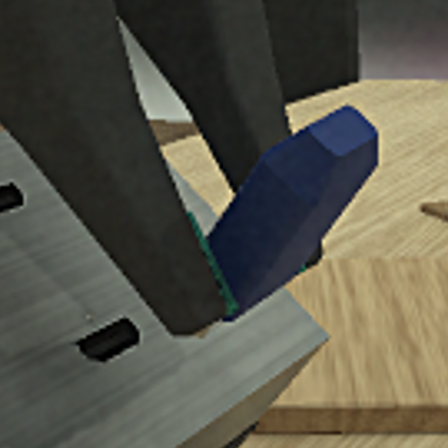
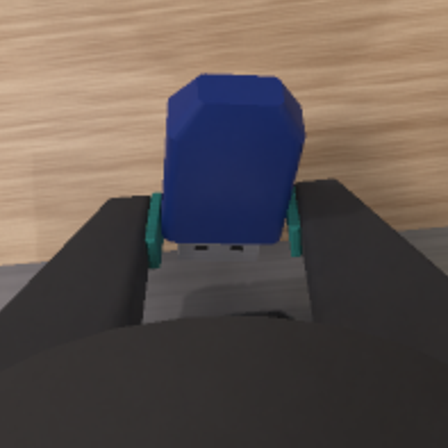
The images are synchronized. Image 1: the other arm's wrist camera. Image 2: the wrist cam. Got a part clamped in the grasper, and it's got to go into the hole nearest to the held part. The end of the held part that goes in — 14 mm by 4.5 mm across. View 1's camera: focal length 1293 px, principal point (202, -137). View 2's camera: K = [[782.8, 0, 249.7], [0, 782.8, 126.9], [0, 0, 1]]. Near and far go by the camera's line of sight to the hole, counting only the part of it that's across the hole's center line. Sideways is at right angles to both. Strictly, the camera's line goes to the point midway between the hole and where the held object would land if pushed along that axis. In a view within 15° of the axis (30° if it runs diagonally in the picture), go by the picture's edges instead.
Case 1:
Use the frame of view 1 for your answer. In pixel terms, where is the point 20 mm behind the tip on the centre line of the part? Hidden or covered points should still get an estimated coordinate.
(273, 227)

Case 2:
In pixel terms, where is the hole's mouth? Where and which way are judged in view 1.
(111, 340)

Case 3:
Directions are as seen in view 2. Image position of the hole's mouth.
(253, 325)

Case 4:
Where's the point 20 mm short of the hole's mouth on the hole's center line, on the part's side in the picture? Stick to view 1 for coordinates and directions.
(183, 249)

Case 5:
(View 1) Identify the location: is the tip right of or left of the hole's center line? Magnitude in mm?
9.1 mm right

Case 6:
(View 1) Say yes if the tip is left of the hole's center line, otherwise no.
No

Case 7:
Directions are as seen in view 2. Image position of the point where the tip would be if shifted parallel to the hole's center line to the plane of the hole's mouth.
(222, 289)

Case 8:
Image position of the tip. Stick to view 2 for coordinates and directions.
(216, 251)

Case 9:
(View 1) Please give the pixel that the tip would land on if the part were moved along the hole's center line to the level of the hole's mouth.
(164, 371)

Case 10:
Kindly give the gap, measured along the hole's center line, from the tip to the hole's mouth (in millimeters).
12.7

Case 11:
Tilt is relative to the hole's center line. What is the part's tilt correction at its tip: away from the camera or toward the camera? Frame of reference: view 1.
The tip needs 10° toward the camera.

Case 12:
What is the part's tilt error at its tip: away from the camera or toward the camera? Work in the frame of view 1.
The tip is off by 10° away from the camera.

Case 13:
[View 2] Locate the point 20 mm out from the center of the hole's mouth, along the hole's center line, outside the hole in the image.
(246, 263)

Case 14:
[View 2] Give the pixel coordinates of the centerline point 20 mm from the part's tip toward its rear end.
(227, 180)

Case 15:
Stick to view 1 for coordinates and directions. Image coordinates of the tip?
(210, 314)

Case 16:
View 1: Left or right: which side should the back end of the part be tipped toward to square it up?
Right

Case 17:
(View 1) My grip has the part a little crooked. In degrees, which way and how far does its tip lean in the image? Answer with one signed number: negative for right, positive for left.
-3°

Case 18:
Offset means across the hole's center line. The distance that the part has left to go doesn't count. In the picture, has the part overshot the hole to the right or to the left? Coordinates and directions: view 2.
It has overshot to the left.

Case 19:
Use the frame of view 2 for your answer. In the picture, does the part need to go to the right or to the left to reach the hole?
It needs to go to the right.
